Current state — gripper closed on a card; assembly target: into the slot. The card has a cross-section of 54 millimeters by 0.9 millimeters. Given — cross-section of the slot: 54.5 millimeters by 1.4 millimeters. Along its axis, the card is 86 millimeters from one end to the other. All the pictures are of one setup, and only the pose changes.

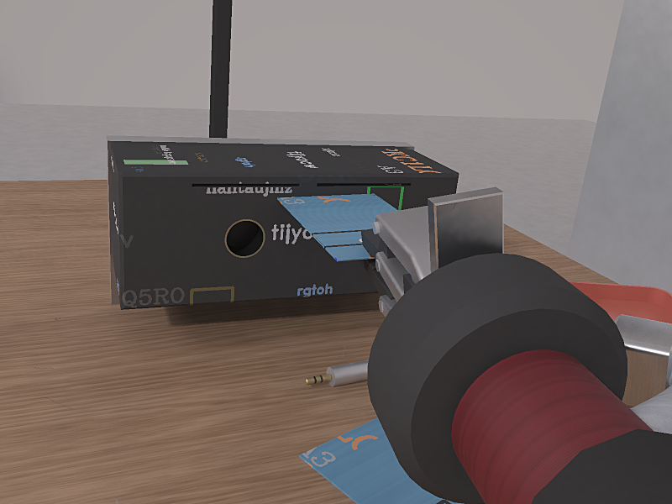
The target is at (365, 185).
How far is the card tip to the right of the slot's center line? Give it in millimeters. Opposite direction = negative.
-21.9
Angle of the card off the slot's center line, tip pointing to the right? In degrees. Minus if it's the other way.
-1
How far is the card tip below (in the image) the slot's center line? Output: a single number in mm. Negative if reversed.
3.8
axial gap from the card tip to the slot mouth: 0.4 mm

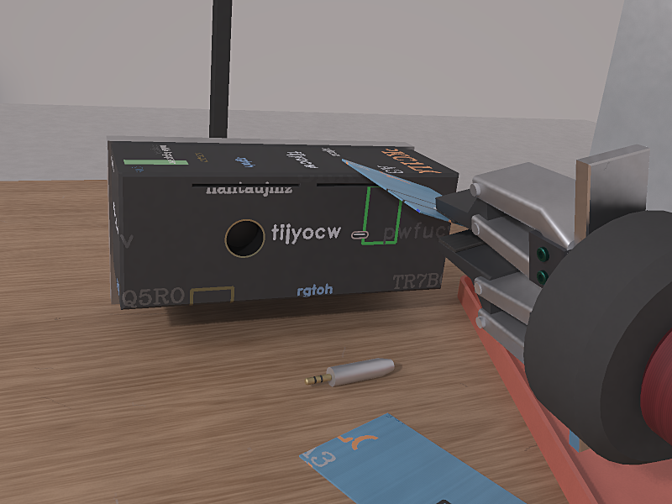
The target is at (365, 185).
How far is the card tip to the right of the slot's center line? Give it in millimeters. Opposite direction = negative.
7.2
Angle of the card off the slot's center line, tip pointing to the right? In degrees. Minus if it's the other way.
0
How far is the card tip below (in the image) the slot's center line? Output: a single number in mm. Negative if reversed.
-7.9
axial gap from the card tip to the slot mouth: 11.2 mm

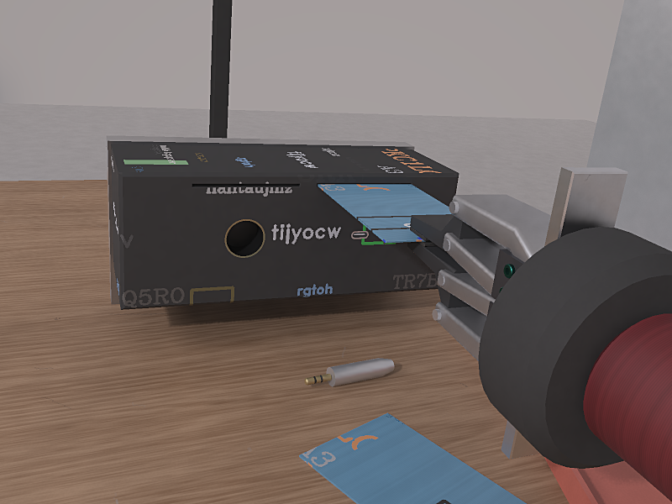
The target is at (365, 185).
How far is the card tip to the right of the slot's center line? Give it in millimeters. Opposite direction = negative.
0.0
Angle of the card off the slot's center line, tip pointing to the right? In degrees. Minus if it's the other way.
0
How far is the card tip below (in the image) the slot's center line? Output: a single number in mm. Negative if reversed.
0.0
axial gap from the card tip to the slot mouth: 0.1 mm
